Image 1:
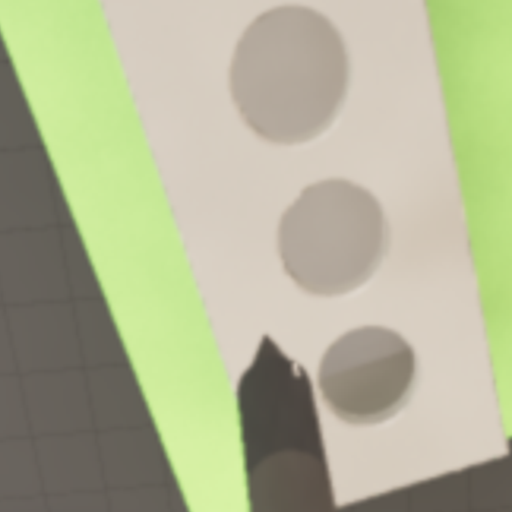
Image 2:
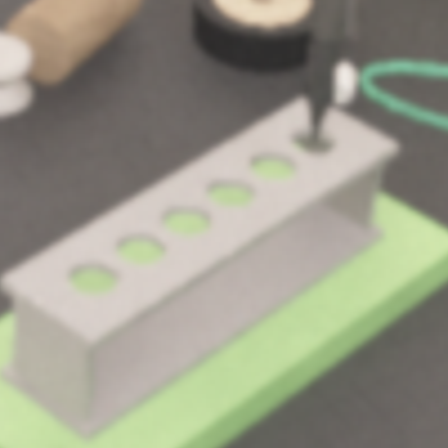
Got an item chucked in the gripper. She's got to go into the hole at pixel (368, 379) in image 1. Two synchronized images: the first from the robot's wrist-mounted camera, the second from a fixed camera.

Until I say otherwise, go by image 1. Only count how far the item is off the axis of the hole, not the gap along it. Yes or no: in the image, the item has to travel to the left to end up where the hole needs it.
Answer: No
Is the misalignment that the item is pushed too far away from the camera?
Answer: No
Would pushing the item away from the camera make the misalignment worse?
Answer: No
